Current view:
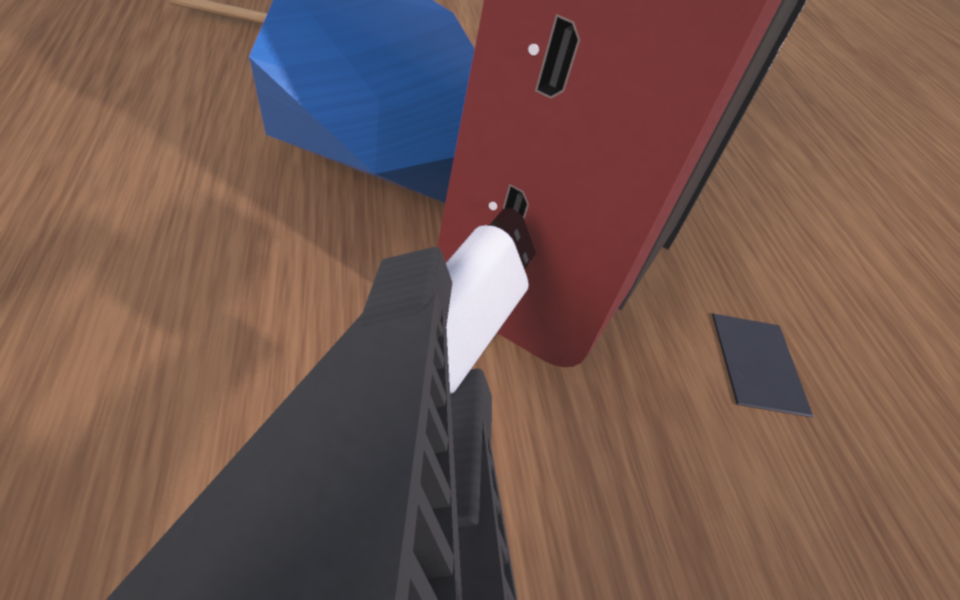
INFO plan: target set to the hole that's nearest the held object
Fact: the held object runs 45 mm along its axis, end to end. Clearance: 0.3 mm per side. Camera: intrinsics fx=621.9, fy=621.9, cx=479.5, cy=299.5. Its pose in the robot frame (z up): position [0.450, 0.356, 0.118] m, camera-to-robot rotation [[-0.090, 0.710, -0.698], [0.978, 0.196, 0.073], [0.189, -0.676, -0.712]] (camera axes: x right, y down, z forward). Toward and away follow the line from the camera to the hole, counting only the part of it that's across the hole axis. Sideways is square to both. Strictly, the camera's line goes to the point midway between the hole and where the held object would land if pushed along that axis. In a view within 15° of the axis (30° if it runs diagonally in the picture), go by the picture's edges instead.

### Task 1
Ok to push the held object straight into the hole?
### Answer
No. Swing the held object's back end 5 deg toward the top of the picture and 6 deg nearer to the camera, pivoting on its tip. Roll it 31 deg clockwise, as seen from its back end. Shift the held object 4 mm toward the top of the picture and 4 mm further from the camera. Then guide it straight in.
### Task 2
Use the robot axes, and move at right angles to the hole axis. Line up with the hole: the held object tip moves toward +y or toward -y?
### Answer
-y
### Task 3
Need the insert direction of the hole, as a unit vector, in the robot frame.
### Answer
[-0.90, 0.44, 0.00]
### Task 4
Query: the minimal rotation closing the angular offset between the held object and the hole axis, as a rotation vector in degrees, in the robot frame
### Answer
[-3, -6, -2]
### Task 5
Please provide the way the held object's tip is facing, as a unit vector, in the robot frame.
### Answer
[-0.91, 0.40, 0.12]
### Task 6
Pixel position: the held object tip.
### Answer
(521, 234)
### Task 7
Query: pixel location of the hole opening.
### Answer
(512, 216)
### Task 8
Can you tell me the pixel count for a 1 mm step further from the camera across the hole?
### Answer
3.2
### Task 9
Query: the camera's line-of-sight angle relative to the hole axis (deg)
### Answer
41 deg
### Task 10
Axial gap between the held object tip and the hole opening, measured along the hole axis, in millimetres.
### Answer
7 mm
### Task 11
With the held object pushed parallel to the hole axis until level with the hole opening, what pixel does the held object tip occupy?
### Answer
(536, 219)
